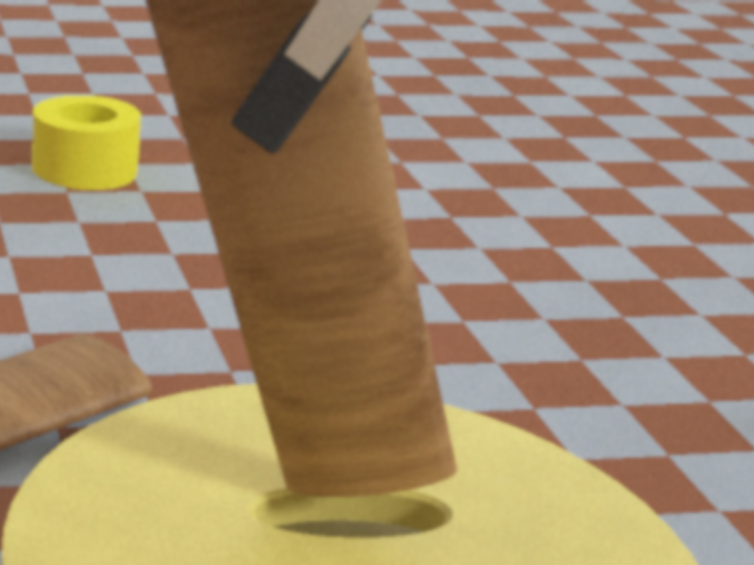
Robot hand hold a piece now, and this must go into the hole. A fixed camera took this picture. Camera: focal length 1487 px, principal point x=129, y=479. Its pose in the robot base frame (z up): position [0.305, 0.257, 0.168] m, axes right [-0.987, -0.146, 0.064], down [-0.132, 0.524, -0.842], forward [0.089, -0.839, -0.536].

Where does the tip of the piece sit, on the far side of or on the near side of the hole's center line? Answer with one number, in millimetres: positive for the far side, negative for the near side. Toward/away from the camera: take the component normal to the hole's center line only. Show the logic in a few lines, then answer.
Tip at x=370, y=477, hole at x=351, y=510
Gap along the axis ≈ 7.0 mm
Pushed straight in, it lands at x=364, y=510
Its miss has a component of 1.9 px to the far side
Scale that way ≈ 2.97 px/mm
Offset = 1.9 / 2.97 = 0.6 mm
=> +0.6
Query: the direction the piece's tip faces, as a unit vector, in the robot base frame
[-0.35, -0.03, -0.94]
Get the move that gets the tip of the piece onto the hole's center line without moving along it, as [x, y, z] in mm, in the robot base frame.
[2.3, 0.4, 0.0]
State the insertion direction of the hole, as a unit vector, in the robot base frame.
[0.00, 0.00, -1.00]
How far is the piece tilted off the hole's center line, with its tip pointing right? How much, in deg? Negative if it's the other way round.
+20
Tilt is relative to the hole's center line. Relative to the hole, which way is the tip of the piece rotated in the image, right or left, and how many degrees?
Right, 20 degrees
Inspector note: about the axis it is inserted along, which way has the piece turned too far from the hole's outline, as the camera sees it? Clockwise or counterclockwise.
clockwise
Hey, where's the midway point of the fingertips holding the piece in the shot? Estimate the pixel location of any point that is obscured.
x=271, y=112
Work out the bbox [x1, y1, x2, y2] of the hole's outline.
[254, 487, 447, 534]
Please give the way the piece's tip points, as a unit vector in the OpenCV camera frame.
[0.29, 0.82, 0.50]
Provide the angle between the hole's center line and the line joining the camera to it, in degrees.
57°
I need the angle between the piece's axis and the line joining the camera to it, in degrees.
57°
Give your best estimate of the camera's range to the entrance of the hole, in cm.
27.3 cm
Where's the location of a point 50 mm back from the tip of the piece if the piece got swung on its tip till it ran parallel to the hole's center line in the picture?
x=416, y=215
